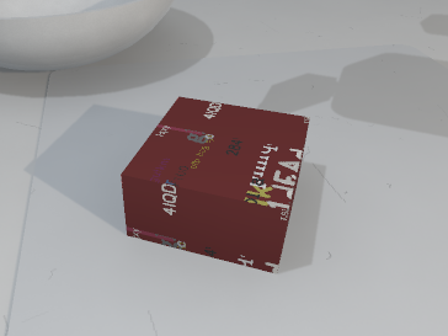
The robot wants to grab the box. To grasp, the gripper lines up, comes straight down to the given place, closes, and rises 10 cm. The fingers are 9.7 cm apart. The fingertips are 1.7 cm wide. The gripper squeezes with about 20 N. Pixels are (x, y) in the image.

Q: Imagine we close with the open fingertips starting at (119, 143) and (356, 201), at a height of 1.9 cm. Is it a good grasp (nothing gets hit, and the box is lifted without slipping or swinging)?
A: Yes.
